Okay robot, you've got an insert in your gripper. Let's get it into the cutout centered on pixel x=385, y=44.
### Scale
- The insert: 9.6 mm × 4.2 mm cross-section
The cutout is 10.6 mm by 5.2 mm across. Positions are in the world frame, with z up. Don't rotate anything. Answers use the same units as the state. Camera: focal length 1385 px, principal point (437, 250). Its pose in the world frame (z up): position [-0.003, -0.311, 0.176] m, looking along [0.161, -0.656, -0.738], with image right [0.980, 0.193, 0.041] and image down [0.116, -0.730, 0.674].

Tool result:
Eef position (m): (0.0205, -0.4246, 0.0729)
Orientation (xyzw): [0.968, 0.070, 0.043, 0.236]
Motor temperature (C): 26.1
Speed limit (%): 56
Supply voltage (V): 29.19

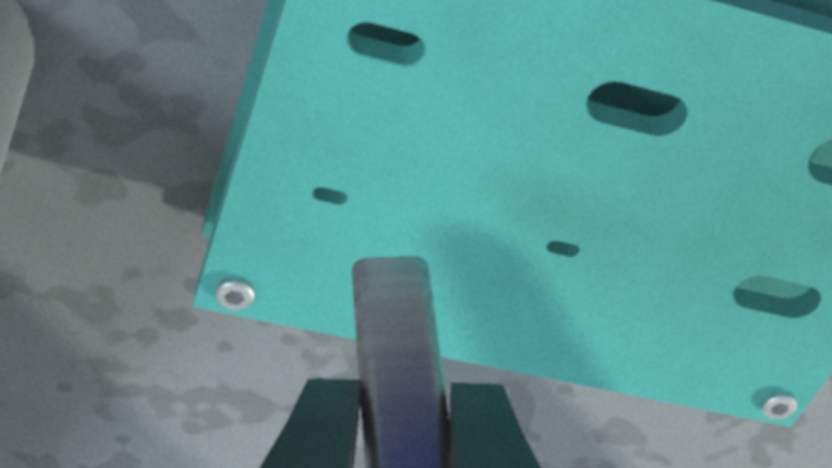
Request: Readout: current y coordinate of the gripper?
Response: -0.4246 m

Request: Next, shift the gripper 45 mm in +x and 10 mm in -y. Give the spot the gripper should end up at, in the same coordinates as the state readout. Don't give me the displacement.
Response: (0.0655, -0.4346, 0.0729)

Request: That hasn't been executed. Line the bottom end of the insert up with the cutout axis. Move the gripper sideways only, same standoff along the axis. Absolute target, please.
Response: (0.0184, -0.4130, 0.0729)
